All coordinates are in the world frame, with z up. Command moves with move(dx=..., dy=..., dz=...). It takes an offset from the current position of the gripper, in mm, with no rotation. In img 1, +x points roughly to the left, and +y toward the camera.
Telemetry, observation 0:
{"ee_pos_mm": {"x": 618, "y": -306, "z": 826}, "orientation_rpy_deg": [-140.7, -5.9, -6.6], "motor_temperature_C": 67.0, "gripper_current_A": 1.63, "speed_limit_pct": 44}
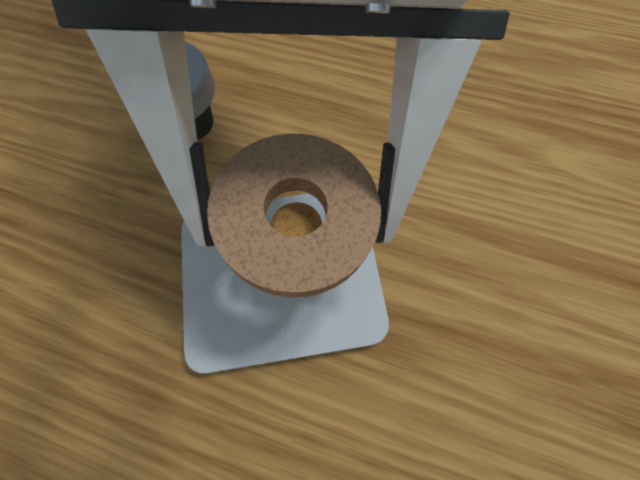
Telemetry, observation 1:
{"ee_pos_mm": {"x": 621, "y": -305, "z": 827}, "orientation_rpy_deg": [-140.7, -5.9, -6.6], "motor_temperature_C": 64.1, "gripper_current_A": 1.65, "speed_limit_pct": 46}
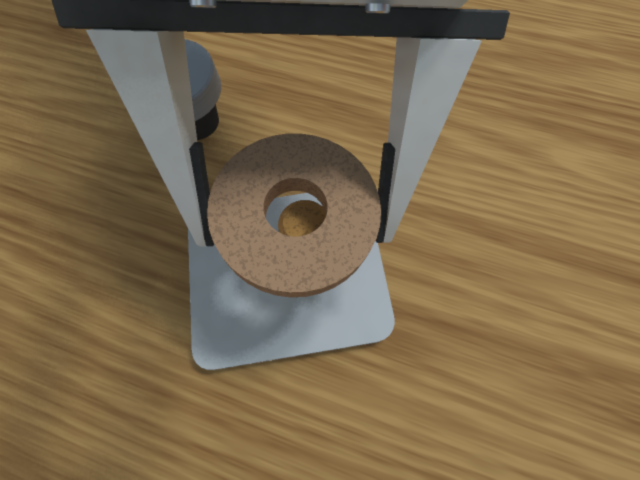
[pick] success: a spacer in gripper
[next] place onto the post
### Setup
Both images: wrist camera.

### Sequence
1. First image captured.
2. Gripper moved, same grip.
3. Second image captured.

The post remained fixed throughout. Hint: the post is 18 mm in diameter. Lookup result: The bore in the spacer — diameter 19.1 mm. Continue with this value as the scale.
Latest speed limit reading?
46%
